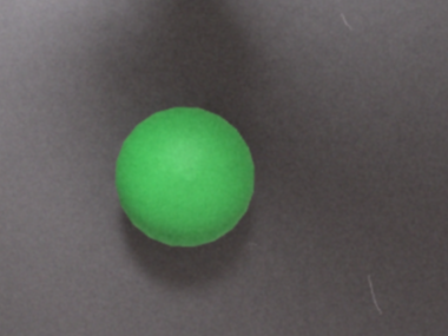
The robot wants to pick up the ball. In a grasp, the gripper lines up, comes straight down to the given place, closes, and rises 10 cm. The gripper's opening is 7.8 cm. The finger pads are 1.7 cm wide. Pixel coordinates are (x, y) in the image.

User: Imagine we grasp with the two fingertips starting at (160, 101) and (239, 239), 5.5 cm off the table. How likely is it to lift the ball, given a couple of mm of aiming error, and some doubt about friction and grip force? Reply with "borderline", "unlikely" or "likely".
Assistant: borderline
